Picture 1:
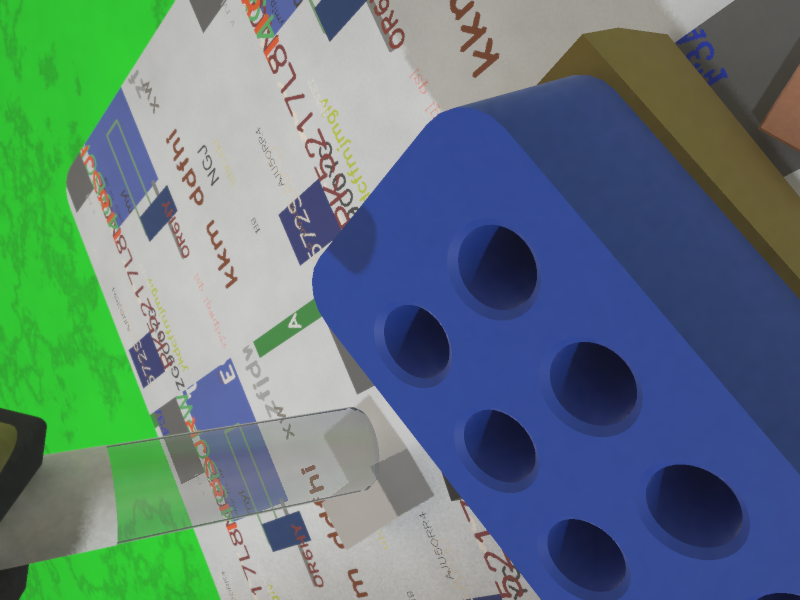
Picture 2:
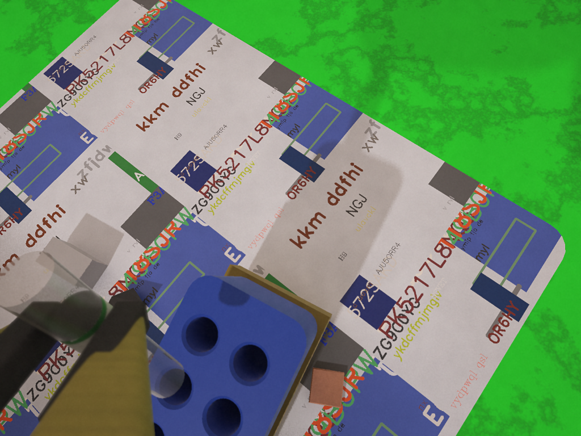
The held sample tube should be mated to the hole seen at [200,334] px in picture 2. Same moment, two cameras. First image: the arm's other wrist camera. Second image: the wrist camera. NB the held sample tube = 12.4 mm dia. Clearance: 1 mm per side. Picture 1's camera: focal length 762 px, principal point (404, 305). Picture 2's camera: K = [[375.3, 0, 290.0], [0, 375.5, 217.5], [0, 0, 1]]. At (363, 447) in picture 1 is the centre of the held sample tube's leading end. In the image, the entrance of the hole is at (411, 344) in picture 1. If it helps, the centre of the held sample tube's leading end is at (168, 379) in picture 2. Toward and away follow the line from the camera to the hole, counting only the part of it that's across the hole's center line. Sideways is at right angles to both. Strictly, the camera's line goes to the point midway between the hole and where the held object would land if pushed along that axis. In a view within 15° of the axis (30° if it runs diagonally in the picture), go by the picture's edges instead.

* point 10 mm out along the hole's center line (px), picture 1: (378, 366)
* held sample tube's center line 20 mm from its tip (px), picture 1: (228, 472)
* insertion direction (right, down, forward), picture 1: [0.57, -0.34, 0.75]
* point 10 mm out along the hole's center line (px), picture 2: (190, 338)
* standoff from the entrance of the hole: 28 mm
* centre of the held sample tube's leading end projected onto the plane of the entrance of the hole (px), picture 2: (200, 361)
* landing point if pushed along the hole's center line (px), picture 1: (461, 371)

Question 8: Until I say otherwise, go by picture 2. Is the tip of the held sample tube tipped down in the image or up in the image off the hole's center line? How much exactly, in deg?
26° down

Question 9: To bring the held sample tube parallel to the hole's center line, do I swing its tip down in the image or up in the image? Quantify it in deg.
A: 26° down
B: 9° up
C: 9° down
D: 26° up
D

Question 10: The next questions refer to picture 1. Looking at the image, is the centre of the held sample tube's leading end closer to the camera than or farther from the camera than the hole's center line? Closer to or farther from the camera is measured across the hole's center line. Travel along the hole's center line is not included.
closer

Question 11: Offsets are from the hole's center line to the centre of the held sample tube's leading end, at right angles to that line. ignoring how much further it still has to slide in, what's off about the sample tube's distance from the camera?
it's too close

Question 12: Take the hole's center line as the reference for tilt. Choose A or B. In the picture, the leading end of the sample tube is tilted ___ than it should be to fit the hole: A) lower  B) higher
A

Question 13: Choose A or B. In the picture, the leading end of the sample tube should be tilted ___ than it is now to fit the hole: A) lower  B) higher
B
